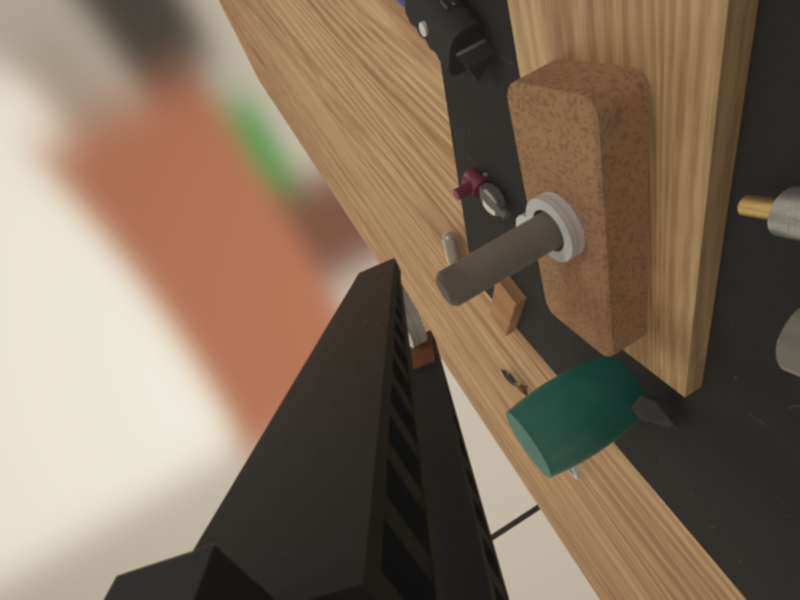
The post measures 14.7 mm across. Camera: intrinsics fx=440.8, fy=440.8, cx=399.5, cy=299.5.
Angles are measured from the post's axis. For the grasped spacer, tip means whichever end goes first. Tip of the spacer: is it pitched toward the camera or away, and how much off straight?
Away, 2°
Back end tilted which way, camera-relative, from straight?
Toward the camera.
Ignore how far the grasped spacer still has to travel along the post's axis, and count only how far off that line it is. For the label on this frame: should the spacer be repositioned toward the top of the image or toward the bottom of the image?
Bottom
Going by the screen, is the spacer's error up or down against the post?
The error is up on the screen.
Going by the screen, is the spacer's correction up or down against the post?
The correction is down on the screen.
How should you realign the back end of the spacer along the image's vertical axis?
Tilt it down
